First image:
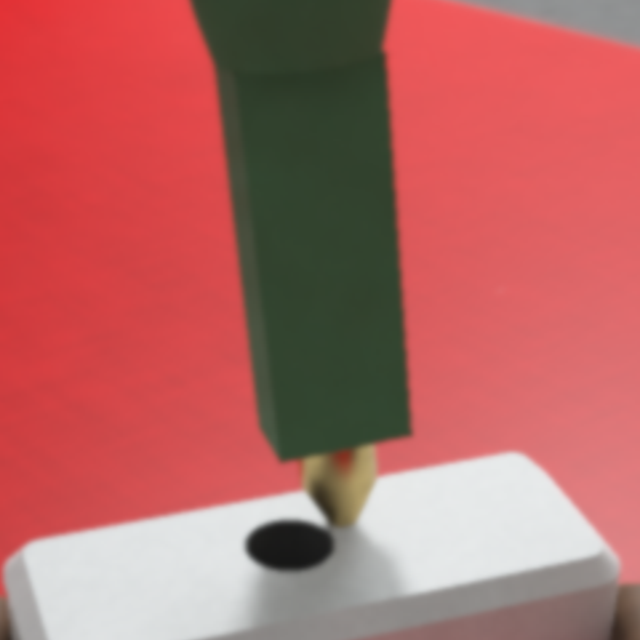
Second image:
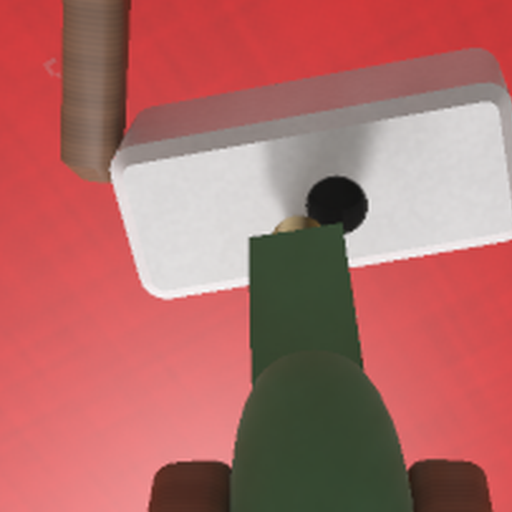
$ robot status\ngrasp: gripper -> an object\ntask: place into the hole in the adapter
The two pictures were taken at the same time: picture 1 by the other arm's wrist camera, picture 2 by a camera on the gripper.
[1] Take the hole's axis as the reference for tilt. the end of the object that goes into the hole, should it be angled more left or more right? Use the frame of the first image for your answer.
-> left
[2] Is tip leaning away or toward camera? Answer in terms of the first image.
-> toward
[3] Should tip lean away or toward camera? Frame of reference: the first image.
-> away
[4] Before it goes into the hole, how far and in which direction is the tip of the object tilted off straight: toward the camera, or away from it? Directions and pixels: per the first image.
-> 6° toward the camera
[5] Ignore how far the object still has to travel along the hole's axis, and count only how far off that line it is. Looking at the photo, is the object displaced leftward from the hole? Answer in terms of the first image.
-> No
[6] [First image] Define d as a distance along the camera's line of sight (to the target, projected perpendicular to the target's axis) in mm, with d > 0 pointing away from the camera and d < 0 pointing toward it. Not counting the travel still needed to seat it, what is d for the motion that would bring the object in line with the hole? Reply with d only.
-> -2.6
